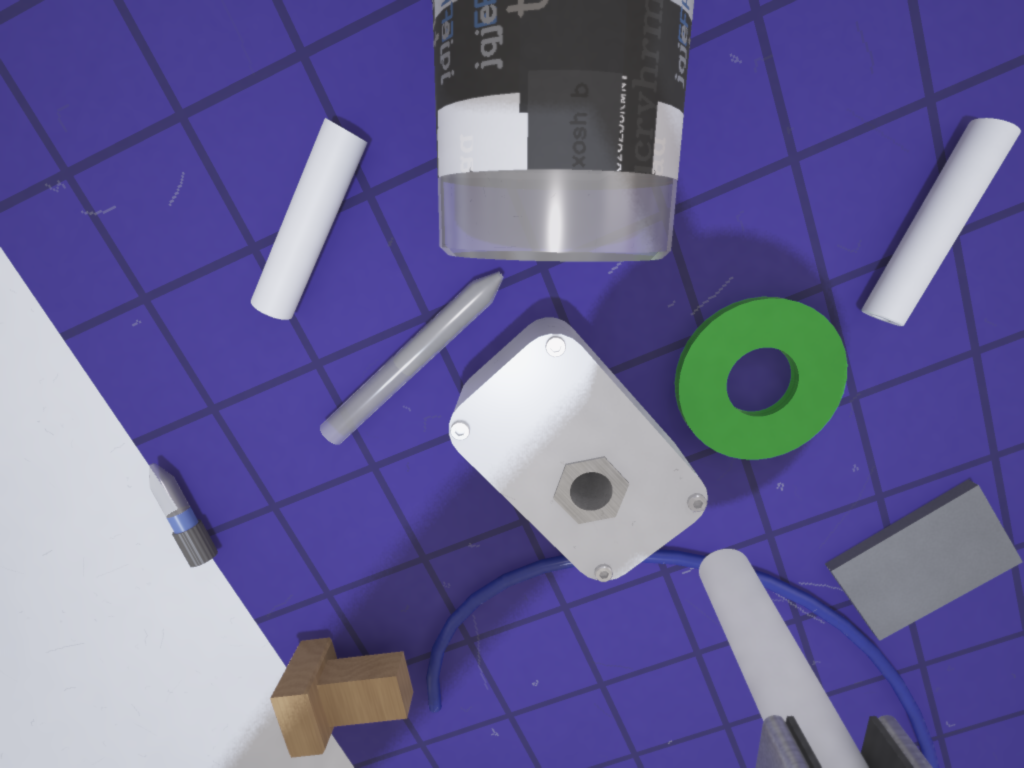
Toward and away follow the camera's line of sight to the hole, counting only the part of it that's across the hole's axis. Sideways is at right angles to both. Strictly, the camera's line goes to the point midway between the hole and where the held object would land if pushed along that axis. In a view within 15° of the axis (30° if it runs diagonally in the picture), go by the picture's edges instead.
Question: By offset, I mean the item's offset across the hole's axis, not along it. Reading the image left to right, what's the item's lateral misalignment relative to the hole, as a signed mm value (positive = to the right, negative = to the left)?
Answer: +25.5 mm

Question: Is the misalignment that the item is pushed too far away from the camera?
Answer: Yes

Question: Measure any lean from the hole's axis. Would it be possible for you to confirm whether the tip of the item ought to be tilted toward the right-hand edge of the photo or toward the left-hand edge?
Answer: It ought to be tilted toward the left-hand edge.

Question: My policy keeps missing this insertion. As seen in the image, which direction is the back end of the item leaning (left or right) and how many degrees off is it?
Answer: Left, 2 degrees

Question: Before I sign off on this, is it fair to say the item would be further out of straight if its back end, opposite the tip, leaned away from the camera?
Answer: Yes

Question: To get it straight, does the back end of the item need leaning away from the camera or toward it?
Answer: Toward the camera

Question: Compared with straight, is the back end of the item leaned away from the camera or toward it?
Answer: Away from the camera
